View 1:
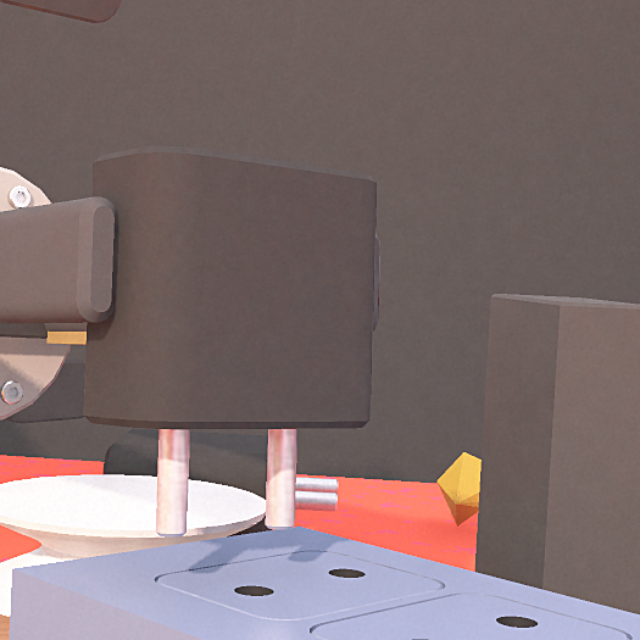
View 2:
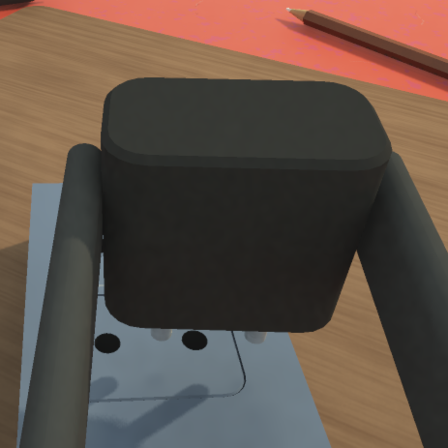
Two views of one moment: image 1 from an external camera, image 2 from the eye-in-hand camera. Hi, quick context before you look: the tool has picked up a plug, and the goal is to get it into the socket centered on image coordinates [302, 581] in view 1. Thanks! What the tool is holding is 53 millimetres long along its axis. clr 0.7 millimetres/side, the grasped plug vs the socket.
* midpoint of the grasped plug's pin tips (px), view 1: [227, 531]
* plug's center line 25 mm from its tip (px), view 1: [232, 358]
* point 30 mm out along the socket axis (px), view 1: [312, 379]
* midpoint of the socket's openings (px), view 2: [151, 341]
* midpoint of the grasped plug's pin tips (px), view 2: [207, 335]
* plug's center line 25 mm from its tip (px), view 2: [221, 248]
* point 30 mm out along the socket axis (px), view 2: [162, 234]
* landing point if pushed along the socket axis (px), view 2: [203, 359]
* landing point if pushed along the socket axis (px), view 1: [224, 583]
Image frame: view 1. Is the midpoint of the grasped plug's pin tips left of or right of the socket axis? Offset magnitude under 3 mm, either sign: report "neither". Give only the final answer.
left
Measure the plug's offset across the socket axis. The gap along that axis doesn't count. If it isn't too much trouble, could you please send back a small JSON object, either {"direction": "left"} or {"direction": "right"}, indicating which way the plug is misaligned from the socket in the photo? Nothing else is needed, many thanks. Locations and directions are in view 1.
{"direction": "left"}
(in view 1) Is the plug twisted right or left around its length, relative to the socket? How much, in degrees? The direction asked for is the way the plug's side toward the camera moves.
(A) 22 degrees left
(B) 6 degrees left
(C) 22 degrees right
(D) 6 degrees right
B
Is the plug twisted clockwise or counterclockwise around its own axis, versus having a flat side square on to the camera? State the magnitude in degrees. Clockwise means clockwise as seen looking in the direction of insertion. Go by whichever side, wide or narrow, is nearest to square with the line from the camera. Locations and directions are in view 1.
35 degrees counterclockwise
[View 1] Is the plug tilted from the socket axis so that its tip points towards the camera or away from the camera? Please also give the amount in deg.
5 degrees towards
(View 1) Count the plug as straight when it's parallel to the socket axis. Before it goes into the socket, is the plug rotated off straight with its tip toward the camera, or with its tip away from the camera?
It's rotated with its tip toward the camera.
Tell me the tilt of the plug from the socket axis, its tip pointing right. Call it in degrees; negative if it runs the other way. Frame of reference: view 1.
1
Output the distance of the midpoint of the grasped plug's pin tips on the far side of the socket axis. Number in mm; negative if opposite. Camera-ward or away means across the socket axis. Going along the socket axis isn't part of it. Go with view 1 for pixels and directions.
-3.2
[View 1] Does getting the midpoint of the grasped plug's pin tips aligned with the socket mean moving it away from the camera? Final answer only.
yes
